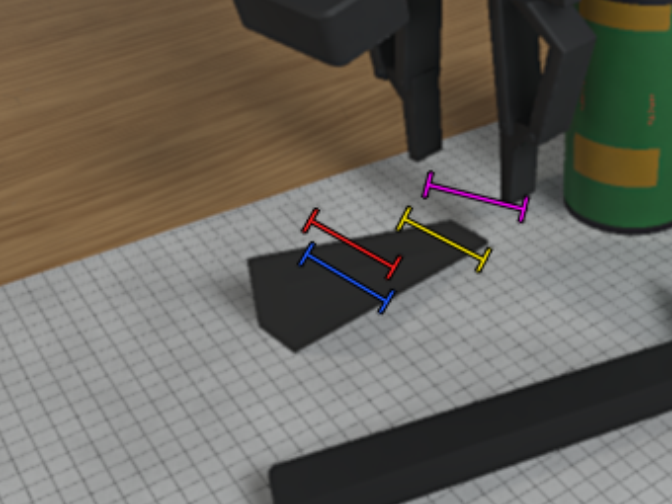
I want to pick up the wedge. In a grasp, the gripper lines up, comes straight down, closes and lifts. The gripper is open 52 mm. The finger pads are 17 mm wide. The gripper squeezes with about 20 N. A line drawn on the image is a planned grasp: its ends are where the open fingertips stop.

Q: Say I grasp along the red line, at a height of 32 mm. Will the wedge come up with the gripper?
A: No.
